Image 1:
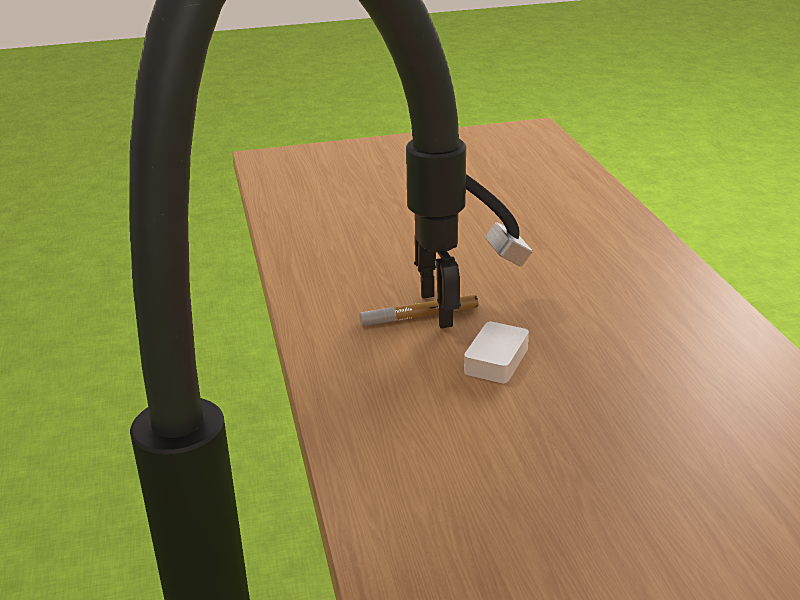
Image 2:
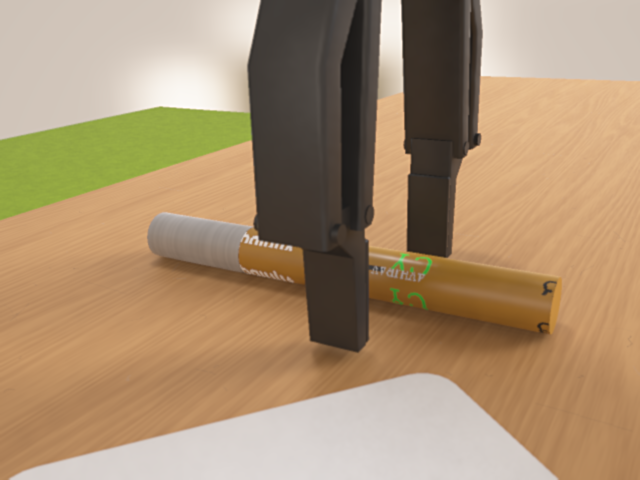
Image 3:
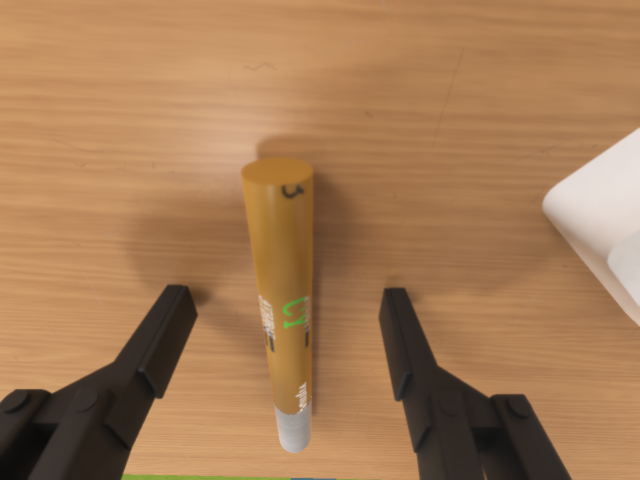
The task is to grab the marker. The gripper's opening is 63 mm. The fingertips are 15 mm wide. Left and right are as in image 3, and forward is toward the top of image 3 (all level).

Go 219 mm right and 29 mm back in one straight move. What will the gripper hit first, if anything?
The marker
